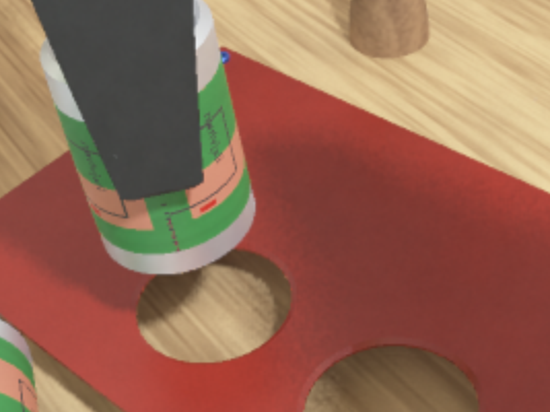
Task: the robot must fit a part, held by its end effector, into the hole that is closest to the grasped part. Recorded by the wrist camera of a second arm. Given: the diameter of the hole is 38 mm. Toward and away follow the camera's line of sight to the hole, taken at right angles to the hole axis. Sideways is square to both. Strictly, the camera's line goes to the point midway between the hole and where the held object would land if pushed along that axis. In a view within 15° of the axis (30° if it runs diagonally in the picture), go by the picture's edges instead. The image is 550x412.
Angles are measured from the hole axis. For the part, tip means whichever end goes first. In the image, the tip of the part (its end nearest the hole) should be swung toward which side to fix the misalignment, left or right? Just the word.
left
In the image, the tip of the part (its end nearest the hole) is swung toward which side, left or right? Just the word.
right
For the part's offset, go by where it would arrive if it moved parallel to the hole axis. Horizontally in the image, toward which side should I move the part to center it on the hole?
The right.
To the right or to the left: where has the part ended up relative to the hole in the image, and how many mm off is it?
To the left, 3.2 mm
